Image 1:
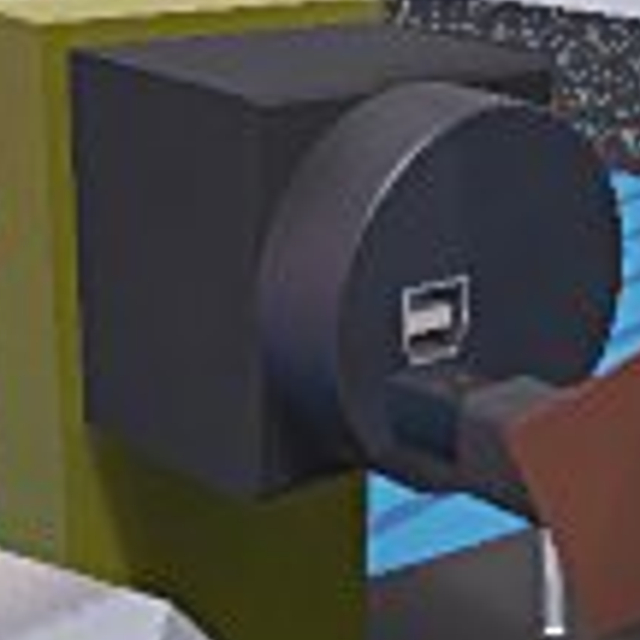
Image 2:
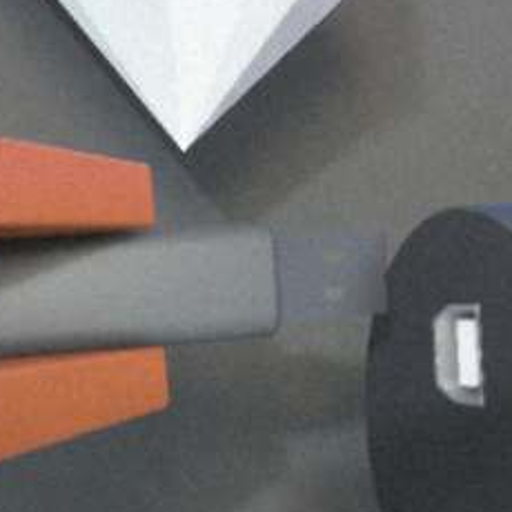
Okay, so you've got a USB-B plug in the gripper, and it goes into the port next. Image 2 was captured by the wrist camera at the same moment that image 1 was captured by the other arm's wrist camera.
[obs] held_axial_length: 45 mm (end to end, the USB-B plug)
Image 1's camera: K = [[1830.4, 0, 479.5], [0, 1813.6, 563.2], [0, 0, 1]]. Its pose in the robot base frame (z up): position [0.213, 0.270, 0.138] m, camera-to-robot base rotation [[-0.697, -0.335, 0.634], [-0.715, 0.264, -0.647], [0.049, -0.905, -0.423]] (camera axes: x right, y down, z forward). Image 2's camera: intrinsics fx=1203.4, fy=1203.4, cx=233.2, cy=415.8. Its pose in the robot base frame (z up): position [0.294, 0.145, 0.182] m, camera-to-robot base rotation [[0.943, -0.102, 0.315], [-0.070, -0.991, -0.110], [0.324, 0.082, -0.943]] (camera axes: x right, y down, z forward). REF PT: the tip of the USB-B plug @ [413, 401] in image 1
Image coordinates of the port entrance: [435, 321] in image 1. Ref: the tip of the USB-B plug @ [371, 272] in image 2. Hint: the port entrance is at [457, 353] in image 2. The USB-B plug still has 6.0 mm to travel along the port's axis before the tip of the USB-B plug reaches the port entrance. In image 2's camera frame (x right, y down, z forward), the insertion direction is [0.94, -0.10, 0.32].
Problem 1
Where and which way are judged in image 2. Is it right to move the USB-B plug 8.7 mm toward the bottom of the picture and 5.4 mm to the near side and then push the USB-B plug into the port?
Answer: Yes. It's already straight, so go ahead.
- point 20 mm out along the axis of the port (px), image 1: [568, 370]
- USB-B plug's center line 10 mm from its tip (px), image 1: [479, 428]
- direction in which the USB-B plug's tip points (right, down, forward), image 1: [-0.70, -0.33, 0.63]
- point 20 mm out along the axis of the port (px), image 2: [266, 372]
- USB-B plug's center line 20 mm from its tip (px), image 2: [180, 286]
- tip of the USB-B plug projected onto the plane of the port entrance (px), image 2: [424, 269]
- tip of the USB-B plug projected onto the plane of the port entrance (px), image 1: [376, 386]
